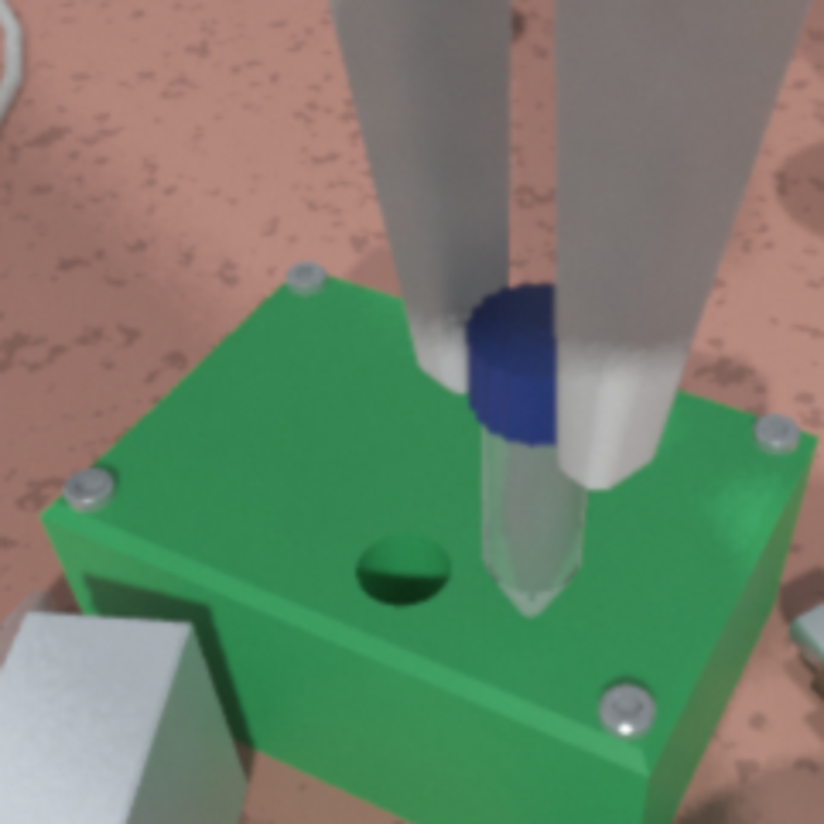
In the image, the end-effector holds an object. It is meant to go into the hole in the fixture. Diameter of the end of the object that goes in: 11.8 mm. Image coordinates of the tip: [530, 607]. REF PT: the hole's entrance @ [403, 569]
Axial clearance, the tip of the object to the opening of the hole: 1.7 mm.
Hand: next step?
Move the object 16.3 mm left and 8.9 mm away from the camera. Then slide it straight in.
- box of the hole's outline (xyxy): [356, 534, 451, 606]
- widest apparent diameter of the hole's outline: 96 px
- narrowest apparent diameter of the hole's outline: 72 px
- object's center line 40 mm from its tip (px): [538, 371]
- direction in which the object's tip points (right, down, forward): [-0.02, 0.60, 0.80]
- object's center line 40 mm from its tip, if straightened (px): [534, 362]
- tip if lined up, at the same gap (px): [402, 561]
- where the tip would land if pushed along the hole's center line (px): [530, 615]
